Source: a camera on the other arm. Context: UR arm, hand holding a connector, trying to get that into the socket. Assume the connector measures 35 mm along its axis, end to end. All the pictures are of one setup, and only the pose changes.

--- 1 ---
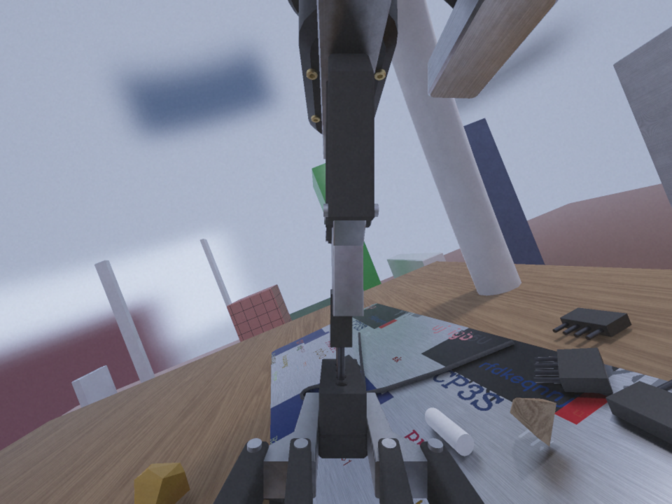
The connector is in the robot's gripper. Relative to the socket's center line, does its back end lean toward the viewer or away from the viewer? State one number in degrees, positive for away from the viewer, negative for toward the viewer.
-0.2
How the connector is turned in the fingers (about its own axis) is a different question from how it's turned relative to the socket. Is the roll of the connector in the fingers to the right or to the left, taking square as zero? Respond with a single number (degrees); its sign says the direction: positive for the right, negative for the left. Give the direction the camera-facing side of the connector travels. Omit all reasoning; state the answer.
-0.5
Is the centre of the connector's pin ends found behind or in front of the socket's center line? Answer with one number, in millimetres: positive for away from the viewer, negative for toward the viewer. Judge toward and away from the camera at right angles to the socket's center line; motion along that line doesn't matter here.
-0.1
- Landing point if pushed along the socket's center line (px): (339, 373)
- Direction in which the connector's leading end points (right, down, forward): [0.00, 1.00, -0.08]
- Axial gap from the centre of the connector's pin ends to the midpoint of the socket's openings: 2.0 mm

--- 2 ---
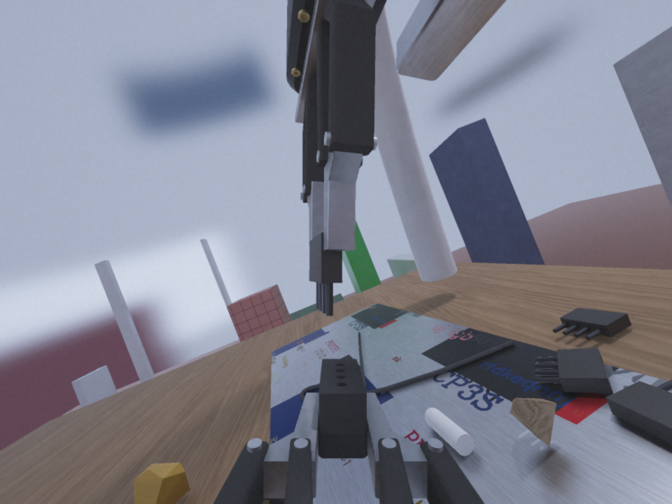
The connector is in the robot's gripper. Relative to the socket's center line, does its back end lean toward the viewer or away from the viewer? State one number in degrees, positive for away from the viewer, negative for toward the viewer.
0.0
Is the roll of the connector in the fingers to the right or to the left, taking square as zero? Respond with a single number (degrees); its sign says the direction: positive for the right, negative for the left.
0.0
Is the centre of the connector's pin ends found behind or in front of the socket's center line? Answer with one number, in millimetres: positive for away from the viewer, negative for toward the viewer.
0.2
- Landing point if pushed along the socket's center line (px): (323, 373)
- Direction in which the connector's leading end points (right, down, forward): [0.00, 1.00, -0.09]
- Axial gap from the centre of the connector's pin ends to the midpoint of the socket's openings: 27.6 mm

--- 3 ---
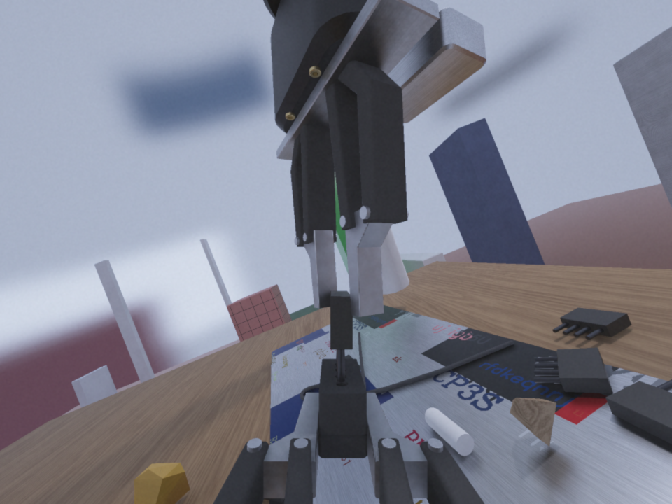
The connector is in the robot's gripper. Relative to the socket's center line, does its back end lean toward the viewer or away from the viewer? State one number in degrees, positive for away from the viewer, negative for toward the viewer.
-0.3
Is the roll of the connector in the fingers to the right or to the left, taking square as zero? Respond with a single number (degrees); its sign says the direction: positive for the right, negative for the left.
-26.1
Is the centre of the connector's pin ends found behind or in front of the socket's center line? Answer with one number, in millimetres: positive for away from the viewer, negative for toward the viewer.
0.3
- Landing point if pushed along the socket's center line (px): (340, 372)
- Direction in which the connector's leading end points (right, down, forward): [0.00, 1.00, -0.08]
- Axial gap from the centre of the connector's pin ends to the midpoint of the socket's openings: 1.1 mm

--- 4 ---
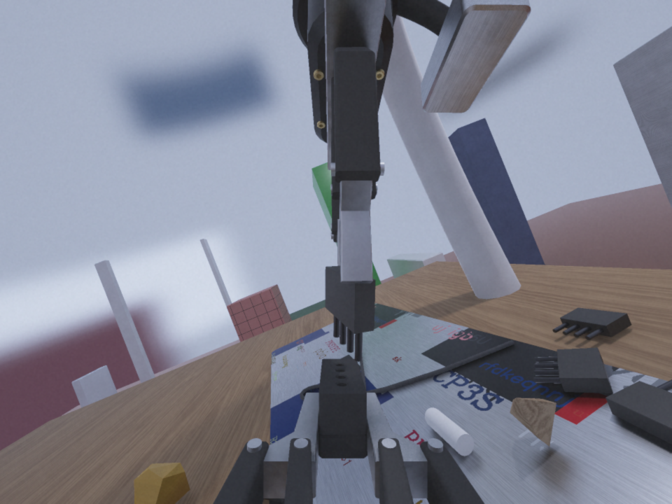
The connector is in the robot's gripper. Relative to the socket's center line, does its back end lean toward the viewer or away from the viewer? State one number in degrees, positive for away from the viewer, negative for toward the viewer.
-11.8
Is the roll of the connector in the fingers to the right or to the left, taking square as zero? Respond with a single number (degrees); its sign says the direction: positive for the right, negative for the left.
21.5
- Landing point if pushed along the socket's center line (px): (346, 373)
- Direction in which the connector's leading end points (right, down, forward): [-0.01, 0.99, 0.12]
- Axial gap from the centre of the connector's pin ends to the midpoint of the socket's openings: 11.6 mm

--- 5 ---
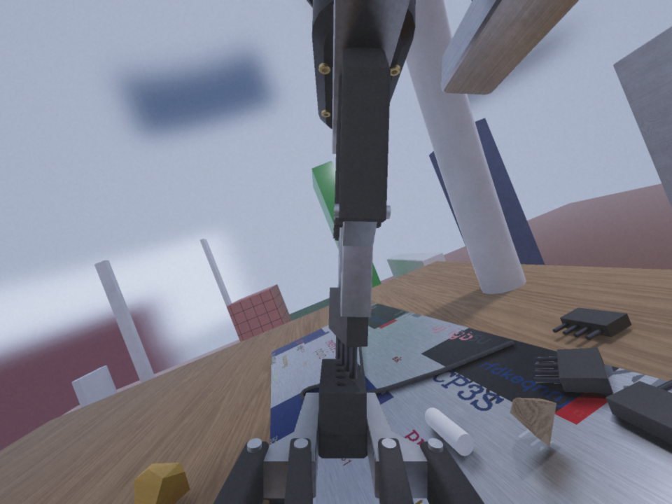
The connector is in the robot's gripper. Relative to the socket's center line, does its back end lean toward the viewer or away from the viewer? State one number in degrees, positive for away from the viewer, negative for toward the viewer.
-1.7
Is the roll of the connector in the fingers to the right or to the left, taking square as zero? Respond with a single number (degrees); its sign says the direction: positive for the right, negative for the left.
13.1
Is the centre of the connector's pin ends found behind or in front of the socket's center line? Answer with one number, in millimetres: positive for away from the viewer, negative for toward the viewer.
0.7
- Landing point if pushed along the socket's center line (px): (345, 372)
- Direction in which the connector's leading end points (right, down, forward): [-0.03, 1.00, -0.05]
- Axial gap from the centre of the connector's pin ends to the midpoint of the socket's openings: 2.6 mm
